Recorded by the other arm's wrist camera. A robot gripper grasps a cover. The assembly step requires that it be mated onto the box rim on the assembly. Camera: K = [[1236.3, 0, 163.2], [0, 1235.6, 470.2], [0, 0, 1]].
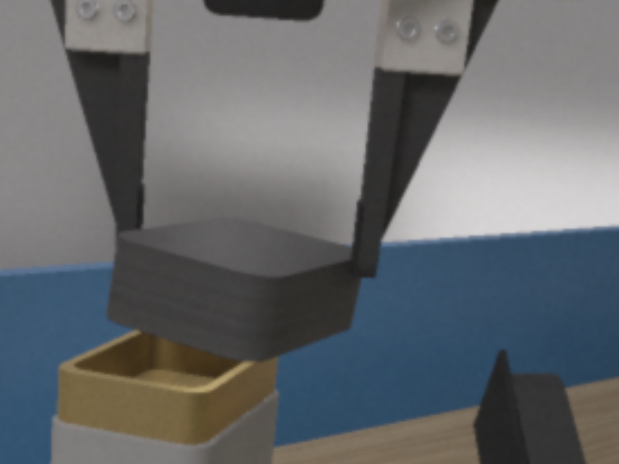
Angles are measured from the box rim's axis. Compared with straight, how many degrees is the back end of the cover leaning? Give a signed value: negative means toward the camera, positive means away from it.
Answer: -2°
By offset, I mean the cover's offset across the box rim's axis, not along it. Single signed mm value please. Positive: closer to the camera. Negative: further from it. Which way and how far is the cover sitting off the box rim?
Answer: -9
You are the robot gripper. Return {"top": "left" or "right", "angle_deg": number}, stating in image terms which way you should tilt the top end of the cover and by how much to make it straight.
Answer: {"top": "left", "angle_deg": 6}
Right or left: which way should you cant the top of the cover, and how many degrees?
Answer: Left, 6 degrees
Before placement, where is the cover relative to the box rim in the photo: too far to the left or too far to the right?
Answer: It's too far to the right.
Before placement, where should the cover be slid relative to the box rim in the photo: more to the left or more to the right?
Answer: It should be slid more to the left.
